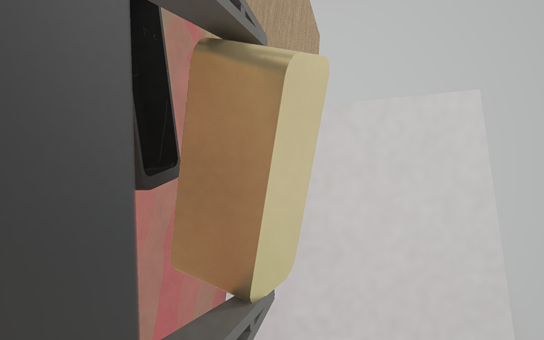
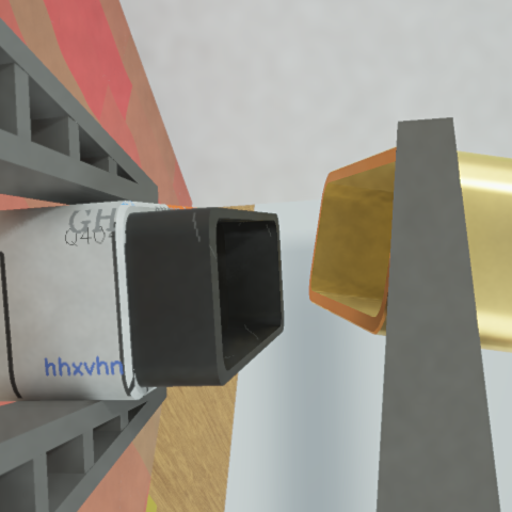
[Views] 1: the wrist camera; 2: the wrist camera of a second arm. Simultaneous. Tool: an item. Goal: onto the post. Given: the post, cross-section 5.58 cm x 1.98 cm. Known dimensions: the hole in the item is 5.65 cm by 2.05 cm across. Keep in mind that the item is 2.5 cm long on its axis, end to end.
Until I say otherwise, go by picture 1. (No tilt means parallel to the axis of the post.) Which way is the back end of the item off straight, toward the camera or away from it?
Toward the camera, by 11°.
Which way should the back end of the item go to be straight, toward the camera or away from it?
Away from the camera, by 11°.
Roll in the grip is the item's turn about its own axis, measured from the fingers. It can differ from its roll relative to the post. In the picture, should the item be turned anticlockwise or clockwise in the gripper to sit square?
clockwise
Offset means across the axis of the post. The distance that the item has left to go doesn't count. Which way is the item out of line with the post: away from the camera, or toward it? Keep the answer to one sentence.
It is out of line away from the camera.
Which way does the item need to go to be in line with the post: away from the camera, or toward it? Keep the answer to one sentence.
It needs to go toward the camera.
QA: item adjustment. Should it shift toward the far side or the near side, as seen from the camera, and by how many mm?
Near side, 6.4 mm
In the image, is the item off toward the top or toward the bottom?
Bottom
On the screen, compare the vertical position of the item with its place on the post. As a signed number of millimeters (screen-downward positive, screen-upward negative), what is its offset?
+21.6 mm
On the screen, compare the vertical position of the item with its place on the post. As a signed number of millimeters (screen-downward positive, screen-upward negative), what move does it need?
-21.6 mm
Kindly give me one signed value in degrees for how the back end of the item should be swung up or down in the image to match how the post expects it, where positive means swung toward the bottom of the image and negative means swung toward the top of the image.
-15°
